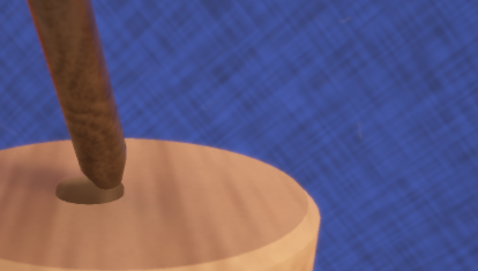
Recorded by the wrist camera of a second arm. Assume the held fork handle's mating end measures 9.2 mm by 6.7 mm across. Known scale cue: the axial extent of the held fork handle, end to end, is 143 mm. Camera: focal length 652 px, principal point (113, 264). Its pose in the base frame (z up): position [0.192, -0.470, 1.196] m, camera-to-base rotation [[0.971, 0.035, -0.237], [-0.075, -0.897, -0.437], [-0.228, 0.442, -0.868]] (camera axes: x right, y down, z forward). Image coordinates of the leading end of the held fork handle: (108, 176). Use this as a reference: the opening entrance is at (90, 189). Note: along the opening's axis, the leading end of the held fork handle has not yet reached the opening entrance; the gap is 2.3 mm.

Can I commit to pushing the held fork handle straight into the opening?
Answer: No. Tilt the held fork handle's rear end 12.1° to the right and 23.5° further from the camera, pivoting on its leading end. Shift the held fork handle 0.3 cm to the left. Then guide it straight in.
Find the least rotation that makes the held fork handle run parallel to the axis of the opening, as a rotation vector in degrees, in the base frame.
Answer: [-25, 2, -6]
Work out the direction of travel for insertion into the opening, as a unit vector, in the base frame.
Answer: [-0.07, -1.00, 0.02]
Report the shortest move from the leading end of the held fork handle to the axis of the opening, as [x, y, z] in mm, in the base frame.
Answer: [-2.9, 0.2, 0.0]
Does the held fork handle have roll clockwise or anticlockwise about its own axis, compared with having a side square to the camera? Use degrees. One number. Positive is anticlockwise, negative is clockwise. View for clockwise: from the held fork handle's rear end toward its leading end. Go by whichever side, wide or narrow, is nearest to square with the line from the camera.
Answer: -10.2
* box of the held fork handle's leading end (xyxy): [95, 163, 122, 189]
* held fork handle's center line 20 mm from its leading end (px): (75, 57)
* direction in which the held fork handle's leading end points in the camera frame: [0.20, 0.64, 0.75]
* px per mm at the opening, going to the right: 6.7
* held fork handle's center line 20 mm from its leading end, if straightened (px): (108, 32)
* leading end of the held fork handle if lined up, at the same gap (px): (89, 175)
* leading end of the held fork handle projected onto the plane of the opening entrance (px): (108, 190)
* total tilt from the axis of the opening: 26.3°
